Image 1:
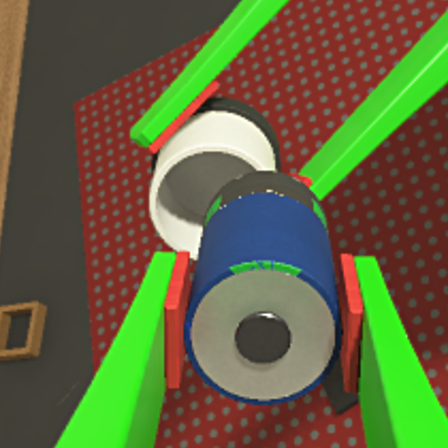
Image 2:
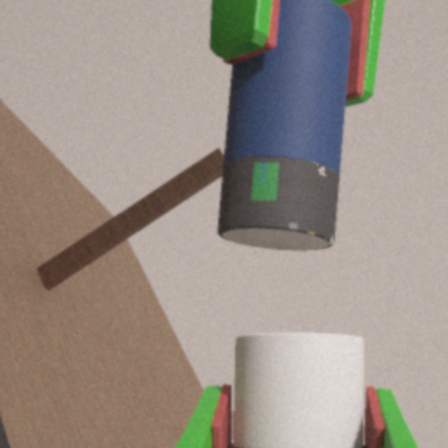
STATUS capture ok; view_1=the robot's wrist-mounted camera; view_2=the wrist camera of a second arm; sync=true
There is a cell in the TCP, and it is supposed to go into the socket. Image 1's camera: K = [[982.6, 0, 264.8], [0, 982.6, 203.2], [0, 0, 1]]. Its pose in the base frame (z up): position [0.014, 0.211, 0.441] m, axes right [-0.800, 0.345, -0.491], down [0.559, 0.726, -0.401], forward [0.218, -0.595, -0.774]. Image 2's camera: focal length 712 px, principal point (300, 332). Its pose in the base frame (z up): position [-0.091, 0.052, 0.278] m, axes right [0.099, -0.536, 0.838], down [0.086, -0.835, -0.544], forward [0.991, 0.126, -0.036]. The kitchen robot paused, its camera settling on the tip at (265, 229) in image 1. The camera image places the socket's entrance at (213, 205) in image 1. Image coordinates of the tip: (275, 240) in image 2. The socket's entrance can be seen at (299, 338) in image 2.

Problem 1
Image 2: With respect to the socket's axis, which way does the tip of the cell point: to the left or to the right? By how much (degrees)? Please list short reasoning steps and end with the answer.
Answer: Tip at (275, 240)
50 mm back along its center line: (294, 20)
If it were straight, that would be at (279, 23)
The difference has a component of 14.4 px to the right
At about 4.43 px/mm, that's 14.4 / 4.43 = 3.3 mm
Its tail end leans asin(3.3 / 50) = 4° that way, so its tip points to the left
Answer: Left, 4 deg

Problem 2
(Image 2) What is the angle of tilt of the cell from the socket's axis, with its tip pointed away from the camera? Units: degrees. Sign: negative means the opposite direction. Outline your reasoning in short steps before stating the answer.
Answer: Tip at (275, 240)
50 mm back along its center line: (294, 20)
If it were straight, that would be at (279, 23)
The difference has a component of 3.1 px nearer to the camera
At about 2.3 px/mm, that's 3.1 / 2.3 = 1.3 mm
Its tail end leans asin(1.3 / 50) = 1° that way, so its tip points further from the camera
Answer: 1

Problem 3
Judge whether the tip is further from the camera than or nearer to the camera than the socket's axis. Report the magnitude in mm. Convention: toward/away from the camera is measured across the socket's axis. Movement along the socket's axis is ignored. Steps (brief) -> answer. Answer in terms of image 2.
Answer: Image 2: tip at (275, 240), socket at (299, 338)
Image 1: tip at (265, 229), socket at (213, 205)
Let g be the gap along the axis, d the offset away from image 2's camera, and s the offset to the right in image 2
s ≈ -5.8 mm
In image 2 it looks 21.4 mm out along the axis: 1.0 g - 0.08 d = 21.4
In image 1 it looks 4.1 mm out along the axis: 0.39 g + 0.7 d - 0.6 s = 4.1
Solving: g = 20.6 mm, d = -10.6 mm
Answer: Nearer, 10.6 mm
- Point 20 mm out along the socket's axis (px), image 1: (210, 241)
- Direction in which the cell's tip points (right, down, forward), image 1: [0.01, -0.32, 0.95]
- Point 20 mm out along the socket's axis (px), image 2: (300, 253)
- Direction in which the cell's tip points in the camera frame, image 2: [-0.08, 1.00, -0.06]
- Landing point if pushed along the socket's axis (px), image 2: (274, 333)
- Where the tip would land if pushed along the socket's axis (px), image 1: (263, 192)

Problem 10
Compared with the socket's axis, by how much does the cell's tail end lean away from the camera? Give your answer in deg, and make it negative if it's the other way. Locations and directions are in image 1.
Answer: -4

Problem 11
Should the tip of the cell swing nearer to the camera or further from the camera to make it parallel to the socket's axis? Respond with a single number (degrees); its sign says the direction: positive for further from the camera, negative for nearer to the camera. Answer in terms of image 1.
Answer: -4

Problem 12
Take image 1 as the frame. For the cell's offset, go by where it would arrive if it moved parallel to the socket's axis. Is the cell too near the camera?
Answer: Yes
